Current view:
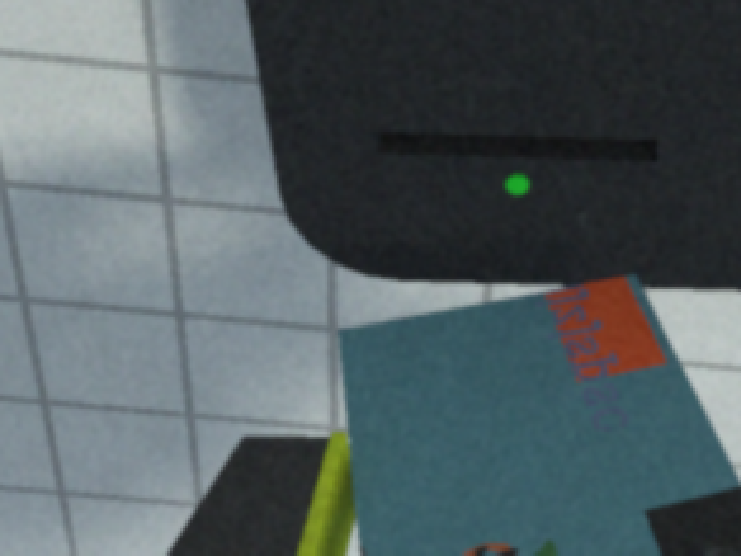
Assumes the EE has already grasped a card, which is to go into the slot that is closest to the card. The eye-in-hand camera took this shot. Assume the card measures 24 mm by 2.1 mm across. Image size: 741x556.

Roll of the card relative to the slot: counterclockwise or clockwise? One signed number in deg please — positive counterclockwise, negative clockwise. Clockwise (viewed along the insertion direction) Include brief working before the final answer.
Across its leading end, its midline runs from (338, 339) to (635, 283)
Matched to the slot, that would run from (338, 339) to (635, 283)
So it's rolled about 0°
So: 0
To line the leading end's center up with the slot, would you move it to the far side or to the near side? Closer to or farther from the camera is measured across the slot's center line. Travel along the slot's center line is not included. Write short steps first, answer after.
Leading end at (492, 310), slot at (516, 146)
Gap along the axis ≈ 11.6 mm
Pushed straight in, it lands at (510, 211)
Its miss has a component of 64.4 px to the far side
Scale that way ≈ 8.74 px/mm
Offset = 64.4 / 8.74 = 7.4 mm
So: near side
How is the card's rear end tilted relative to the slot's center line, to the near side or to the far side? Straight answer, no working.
near side
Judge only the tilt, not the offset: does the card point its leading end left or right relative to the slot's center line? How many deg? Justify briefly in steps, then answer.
Leading end at (492, 310)
20 mm back along its center line: (545, 488)
If it were straight, that would be at (450, 541)
The difference has a component of 83.2 px right
At about 15.2 px/mm, that's 83.2 / 15.2 = 5.5 mm
Its rear end leans asin(5.5 / 20) = 16° that way, so its leading end points left
So: left, 16 deg
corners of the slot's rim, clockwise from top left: (372, 131), (657, 140), (657, 162), (375, 153)
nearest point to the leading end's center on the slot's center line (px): (497, 243)
